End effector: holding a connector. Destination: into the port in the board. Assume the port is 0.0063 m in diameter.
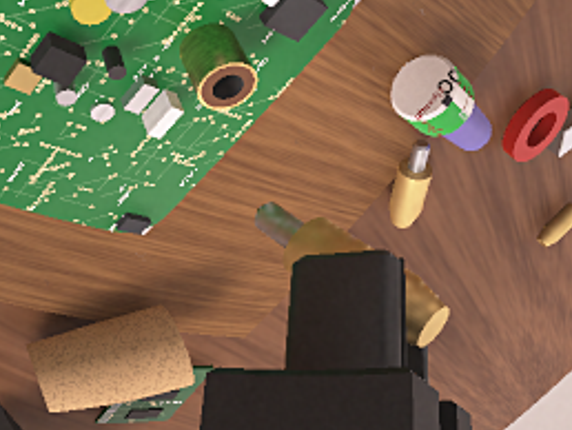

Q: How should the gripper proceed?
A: Tilt the connector's tail end 20.7° left and 7.0° to the far side, pivoting on its leading end. Move the connector 4.9 mm right and 8.4 mm to the near side. Then slide it straight in.
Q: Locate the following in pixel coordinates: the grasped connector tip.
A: (263, 213)
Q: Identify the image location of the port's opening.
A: (228, 87)
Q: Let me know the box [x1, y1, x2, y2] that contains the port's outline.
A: [212, 74, 243, 99]
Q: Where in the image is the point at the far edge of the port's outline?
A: (232, 97)
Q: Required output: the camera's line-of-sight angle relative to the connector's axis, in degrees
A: 54.5
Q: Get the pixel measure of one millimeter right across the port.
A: 5.3
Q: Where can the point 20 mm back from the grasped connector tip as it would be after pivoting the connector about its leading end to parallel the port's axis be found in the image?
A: (315, 306)
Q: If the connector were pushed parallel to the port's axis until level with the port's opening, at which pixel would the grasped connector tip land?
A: (217, 123)
